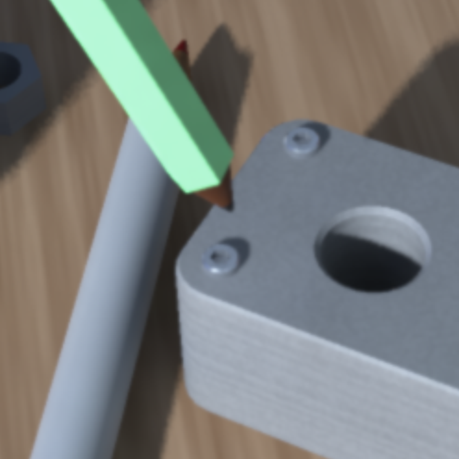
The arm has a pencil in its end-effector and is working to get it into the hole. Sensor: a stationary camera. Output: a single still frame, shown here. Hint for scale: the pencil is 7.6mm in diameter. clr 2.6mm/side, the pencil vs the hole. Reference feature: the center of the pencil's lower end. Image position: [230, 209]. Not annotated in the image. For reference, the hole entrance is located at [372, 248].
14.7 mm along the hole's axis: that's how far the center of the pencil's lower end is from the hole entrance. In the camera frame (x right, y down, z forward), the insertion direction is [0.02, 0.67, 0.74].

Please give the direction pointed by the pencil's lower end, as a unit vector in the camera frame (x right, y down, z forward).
[0.33, 0.52, 0.79]
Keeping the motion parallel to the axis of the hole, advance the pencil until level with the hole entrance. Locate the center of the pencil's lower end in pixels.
[234, 295]
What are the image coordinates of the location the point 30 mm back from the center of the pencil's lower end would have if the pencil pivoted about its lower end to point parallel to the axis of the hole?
[221, 2]
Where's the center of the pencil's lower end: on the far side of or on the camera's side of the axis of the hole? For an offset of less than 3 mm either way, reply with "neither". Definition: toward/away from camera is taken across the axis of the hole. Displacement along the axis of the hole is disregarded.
camera's side
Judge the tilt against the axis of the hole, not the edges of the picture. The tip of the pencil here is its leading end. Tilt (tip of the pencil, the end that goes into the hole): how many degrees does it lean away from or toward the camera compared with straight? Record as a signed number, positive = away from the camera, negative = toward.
9°
